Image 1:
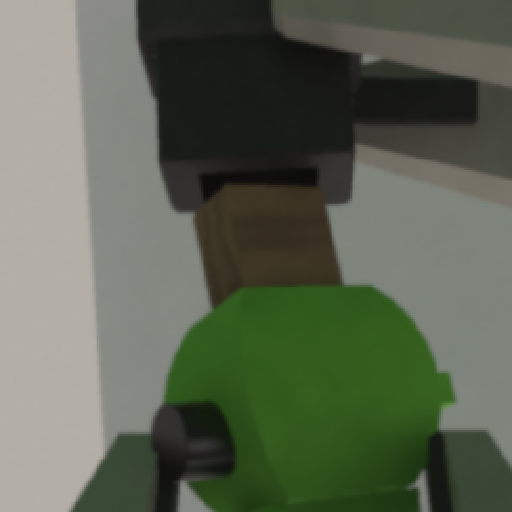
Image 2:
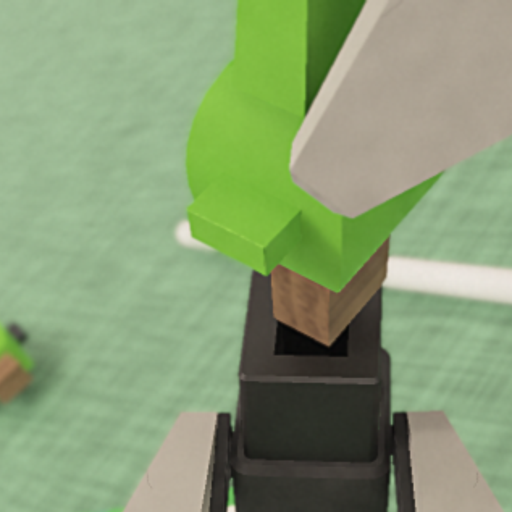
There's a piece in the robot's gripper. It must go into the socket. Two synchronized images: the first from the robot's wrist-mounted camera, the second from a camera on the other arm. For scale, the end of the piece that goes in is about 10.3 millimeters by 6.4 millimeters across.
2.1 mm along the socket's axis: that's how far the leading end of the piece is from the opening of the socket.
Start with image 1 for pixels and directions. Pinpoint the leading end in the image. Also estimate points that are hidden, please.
(256, 200)
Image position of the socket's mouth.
(259, 184)
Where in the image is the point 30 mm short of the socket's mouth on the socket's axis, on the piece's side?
(274, 503)
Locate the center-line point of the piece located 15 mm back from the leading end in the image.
(290, 356)
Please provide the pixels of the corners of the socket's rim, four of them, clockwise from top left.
(197, 173), (318, 166), (318, 195), (203, 201)
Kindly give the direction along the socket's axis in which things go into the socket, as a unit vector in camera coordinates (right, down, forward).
[-0.05, -0.99, 0.15]
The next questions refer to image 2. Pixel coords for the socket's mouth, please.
(313, 318)
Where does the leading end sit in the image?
(331, 300)
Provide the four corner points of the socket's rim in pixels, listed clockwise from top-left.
(281, 283), (350, 284), (347, 356), (273, 355)
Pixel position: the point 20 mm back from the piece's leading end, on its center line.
(332, 134)
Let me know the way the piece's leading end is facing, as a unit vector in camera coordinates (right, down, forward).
[0.03, 0.53, 0.84]
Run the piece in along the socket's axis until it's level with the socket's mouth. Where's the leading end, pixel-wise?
(331, 317)
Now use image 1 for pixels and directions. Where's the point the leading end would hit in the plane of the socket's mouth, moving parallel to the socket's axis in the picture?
(255, 177)
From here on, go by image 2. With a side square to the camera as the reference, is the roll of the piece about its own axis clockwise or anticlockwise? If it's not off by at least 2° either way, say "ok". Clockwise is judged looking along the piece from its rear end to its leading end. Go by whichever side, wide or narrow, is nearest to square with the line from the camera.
clockwise
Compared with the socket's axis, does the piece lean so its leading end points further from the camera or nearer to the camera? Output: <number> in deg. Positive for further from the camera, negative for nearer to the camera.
9.2
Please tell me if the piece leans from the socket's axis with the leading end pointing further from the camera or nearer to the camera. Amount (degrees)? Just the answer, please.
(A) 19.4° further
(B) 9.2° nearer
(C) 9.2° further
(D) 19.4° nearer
C
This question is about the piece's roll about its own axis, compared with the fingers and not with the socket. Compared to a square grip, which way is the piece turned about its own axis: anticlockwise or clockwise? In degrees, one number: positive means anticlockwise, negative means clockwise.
-31.9
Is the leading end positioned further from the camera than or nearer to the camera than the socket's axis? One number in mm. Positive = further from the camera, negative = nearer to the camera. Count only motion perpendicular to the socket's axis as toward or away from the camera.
0.2
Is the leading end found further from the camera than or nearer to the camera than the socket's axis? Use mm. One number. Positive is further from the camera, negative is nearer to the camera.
0.2
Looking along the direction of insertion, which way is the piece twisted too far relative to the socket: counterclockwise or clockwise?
clockwise
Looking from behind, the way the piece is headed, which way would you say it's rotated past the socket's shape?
Clockwise.
